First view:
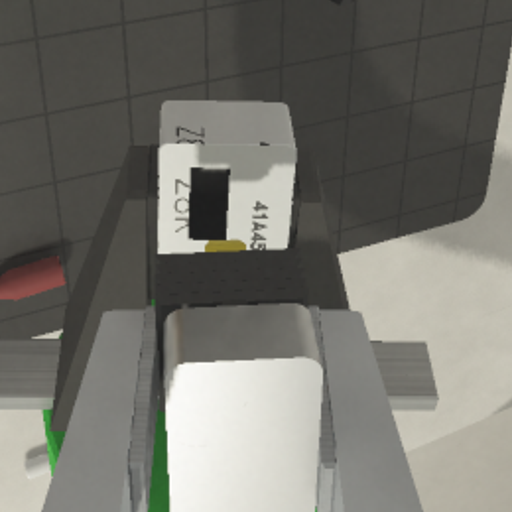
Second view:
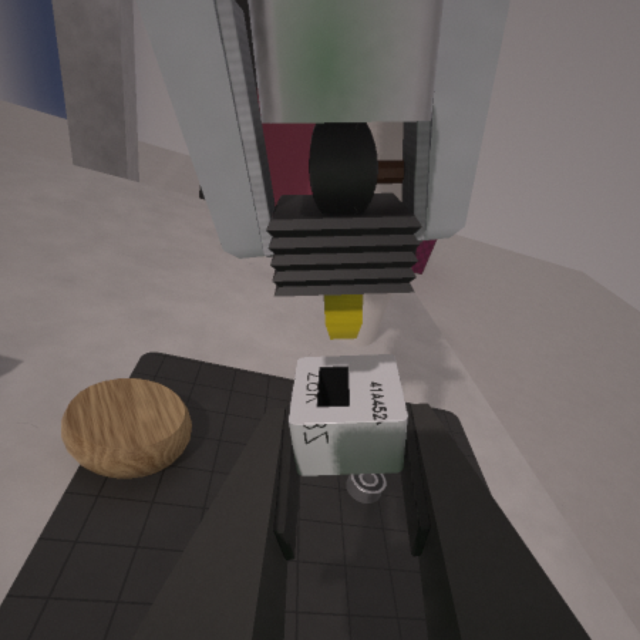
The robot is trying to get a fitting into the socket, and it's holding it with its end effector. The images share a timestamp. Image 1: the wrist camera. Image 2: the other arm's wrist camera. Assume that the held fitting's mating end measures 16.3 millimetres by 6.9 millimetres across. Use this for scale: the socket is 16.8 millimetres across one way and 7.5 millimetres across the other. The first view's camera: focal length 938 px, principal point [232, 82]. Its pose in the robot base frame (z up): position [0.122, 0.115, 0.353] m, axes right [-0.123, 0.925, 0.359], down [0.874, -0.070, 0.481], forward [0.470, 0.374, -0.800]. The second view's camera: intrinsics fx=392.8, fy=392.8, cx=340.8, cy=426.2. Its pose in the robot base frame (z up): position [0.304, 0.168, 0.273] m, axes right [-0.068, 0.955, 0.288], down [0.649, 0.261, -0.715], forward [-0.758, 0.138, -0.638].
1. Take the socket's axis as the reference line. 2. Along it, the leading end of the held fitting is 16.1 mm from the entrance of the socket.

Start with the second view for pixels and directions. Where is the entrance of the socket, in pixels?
[333, 385]
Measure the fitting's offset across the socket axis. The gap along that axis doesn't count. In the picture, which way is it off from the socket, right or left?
right
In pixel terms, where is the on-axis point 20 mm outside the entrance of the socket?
[328, 304]
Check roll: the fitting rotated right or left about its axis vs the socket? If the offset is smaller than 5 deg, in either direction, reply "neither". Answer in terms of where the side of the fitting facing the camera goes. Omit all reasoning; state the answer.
neither
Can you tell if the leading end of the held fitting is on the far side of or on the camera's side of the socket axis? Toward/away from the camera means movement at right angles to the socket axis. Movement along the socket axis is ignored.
Camera's side
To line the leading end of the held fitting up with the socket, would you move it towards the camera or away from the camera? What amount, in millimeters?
2 mm away
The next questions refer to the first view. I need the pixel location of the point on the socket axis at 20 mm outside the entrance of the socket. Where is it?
[210, 273]
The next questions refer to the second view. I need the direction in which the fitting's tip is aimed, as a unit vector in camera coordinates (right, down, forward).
[0.01, 0.78, 0.63]
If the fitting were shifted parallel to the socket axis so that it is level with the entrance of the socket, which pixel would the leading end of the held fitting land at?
[344, 389]
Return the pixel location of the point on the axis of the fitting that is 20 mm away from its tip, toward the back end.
[340, 218]
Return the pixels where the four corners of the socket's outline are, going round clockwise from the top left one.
[319, 367], [348, 366], [350, 406], [316, 407]
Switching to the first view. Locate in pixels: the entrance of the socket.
[208, 204]
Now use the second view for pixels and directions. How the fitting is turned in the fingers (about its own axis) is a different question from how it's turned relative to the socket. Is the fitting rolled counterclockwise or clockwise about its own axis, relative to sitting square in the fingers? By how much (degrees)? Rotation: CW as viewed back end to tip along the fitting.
0 deg
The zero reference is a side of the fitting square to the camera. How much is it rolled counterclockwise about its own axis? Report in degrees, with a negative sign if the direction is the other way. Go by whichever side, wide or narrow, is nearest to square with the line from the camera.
+3
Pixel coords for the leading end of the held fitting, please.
[341, 325]
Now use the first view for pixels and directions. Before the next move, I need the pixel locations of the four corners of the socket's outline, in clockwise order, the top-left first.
[190, 167], [230, 168], [226, 240], [188, 239]
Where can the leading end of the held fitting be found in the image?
[224, 268]
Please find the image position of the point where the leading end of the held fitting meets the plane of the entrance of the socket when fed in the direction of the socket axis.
[221, 213]
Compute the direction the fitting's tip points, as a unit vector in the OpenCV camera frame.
[-0.07, -0.45, 0.89]
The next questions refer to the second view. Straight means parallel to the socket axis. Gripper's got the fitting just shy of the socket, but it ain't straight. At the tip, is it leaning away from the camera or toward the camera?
Toward
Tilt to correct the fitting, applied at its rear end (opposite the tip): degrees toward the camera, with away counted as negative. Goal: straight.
2°
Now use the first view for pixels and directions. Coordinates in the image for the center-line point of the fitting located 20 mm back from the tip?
[231, 347]
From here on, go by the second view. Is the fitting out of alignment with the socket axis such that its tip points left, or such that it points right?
Left
